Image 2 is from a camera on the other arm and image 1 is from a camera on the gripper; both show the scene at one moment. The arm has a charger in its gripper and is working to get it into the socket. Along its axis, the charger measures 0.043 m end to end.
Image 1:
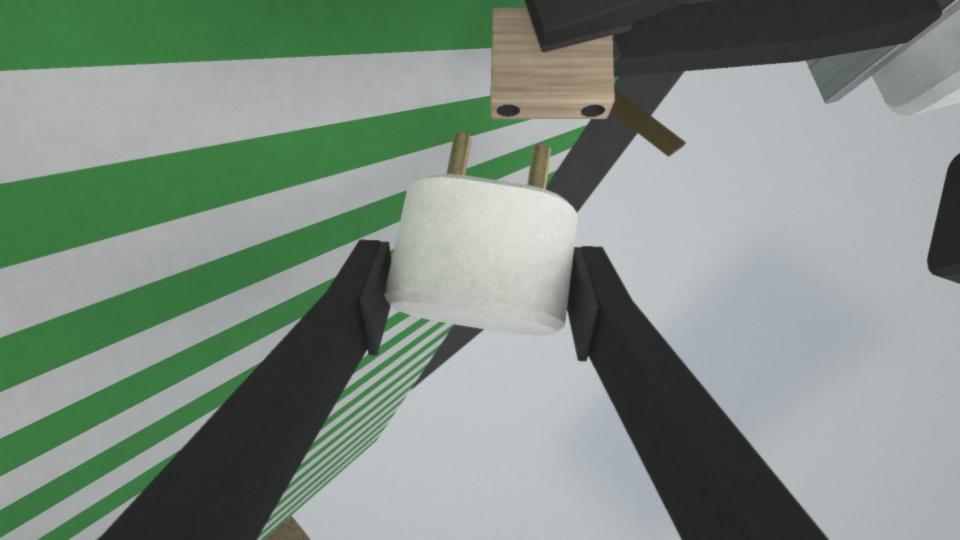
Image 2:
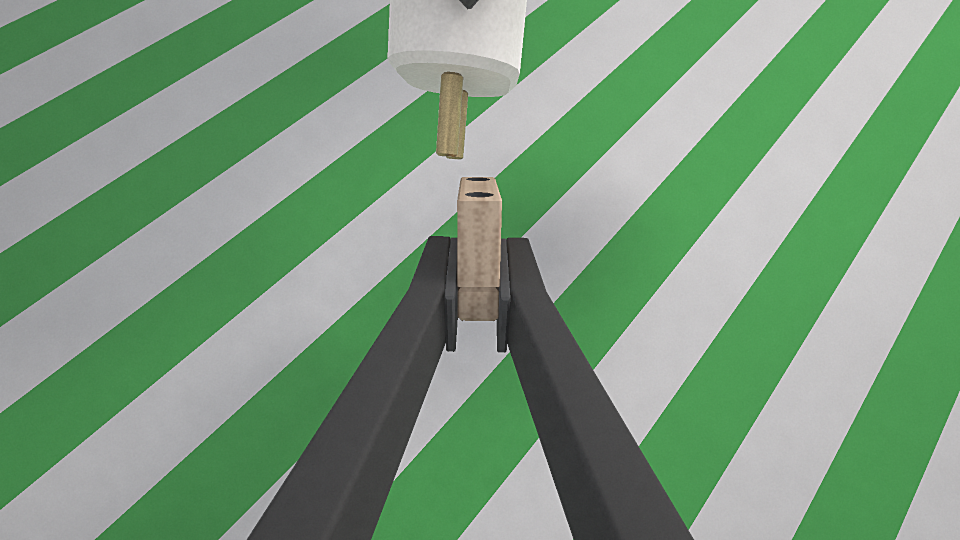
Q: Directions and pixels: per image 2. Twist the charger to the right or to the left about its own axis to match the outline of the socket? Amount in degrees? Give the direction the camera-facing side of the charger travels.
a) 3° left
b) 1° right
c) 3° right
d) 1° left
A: c

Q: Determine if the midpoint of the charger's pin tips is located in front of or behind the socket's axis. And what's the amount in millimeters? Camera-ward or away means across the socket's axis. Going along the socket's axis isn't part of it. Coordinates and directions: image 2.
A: 11 mm behind

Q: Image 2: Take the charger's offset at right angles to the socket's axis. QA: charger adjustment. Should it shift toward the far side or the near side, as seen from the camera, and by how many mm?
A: Near side, 11 mm

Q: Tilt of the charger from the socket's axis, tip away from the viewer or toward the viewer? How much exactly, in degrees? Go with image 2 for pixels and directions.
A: 7° toward

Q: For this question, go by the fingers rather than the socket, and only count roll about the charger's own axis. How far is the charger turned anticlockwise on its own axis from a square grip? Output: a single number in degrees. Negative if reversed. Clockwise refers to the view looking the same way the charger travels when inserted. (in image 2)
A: 0

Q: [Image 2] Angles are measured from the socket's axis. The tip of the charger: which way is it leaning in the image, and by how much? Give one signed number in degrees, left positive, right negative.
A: 4°

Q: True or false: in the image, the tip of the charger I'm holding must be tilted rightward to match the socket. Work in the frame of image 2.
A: True

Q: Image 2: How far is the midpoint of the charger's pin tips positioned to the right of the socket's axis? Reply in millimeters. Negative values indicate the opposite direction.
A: -6
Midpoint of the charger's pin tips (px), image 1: (502, 141)
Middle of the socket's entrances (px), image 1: (550, 110)
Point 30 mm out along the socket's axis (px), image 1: (550, 239)
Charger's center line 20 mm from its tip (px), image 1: (489, 219)
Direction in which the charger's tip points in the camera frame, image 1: [0.16, -0.95, 0.26]
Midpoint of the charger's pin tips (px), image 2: (450, 157)
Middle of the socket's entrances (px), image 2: (478, 186)
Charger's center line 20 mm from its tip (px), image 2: (457, 61)
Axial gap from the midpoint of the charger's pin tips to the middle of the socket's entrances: 4 mm
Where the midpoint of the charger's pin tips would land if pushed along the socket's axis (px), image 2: (450, 178)
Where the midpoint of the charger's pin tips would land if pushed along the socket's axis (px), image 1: (502, 124)

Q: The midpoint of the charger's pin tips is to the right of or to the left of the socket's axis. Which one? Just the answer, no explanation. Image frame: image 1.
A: Left

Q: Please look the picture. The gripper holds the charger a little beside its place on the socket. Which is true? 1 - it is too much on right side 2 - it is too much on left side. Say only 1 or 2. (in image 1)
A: 2
